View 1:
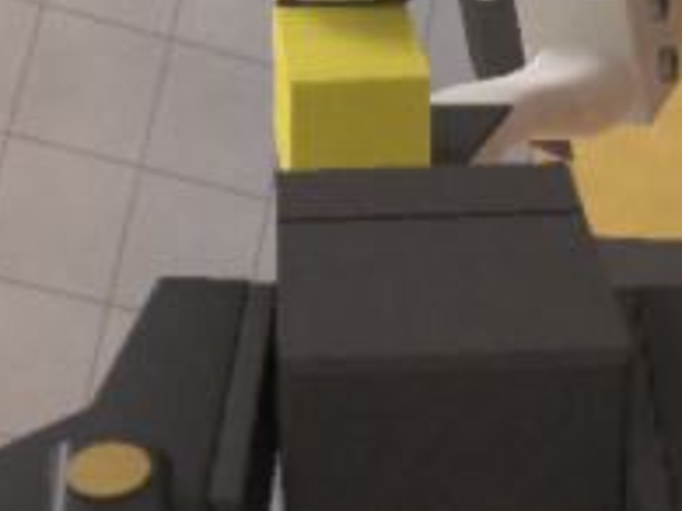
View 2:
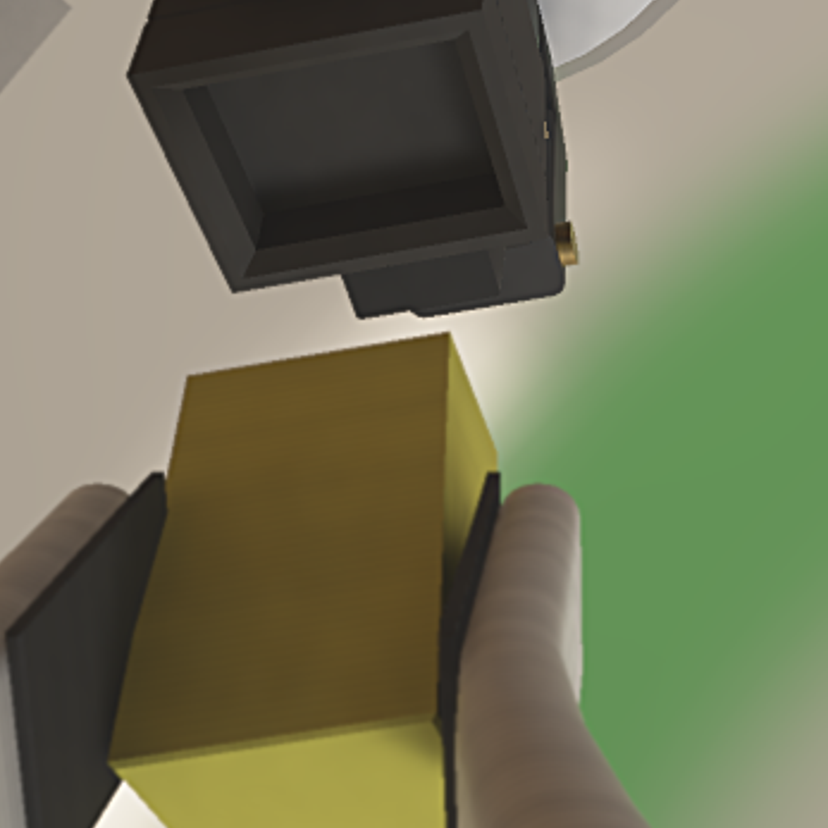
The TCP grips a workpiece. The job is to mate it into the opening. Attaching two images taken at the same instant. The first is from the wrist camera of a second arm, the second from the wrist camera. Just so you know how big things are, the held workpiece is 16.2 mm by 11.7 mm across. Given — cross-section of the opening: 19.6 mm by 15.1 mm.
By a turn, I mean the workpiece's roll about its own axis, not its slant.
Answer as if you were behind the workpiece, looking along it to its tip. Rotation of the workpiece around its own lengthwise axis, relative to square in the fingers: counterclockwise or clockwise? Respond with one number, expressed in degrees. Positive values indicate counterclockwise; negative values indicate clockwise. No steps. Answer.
+10
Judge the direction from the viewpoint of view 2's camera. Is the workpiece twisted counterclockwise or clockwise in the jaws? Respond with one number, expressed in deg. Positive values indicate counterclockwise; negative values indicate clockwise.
+10
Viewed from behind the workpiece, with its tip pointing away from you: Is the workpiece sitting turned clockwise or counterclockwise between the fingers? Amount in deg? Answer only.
Counterclockwise, 10°
